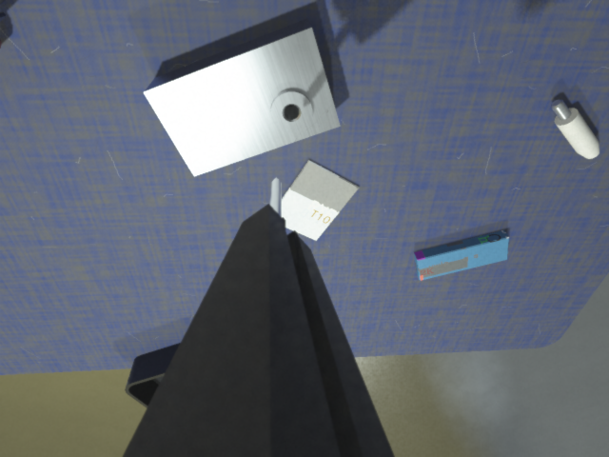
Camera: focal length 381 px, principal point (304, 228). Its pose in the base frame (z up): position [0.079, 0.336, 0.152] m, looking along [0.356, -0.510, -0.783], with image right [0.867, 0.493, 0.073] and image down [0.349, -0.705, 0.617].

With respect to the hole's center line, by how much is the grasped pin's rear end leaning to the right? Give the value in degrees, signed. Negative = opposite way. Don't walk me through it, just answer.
-1
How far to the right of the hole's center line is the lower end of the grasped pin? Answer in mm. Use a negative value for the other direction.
-7.9
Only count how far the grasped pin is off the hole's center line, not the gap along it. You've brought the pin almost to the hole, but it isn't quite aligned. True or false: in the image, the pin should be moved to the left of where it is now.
False
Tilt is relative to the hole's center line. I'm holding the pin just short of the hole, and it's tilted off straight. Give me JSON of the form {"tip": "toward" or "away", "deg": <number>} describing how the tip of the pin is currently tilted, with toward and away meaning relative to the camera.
{"tip": "away", "deg": 7}
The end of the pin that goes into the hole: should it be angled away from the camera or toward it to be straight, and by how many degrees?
Toward the camera, 7°
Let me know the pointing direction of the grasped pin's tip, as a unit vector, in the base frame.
[0.08, -0.09, -0.99]
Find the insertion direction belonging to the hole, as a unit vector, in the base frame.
[0.00, 0.00, -1.00]
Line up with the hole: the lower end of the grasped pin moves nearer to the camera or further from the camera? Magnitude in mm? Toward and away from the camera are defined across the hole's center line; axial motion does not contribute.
nearer, 9.6 mm
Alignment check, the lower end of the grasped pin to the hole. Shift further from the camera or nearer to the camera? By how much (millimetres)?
nearer, 9.6 mm
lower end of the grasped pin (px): (276, 178)
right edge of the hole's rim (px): (299, 112)
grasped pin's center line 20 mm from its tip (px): (275, 203)
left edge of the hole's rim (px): (283, 113)
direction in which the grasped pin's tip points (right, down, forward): [-0.05, -0.52, 0.85]
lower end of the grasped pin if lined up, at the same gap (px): (296, 153)
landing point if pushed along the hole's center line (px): (275, 135)
